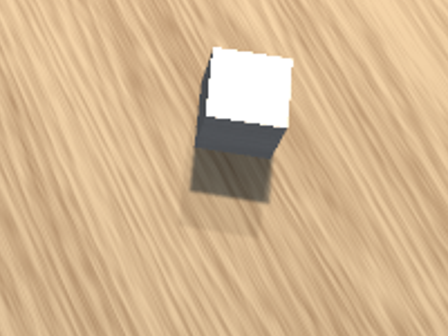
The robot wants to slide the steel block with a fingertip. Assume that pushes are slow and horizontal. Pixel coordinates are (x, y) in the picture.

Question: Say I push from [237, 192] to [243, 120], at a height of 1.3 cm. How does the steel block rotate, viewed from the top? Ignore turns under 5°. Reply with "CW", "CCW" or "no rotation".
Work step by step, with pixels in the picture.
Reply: In the picture, it goes mostly up.
The center of mass is at [242, 104]. Projected to the push's height, it's at [245, 95].
The push's line passes through the center of mass.
Pushing up, through the center of mass, slides it with almost no turn.
Answer: no rotation
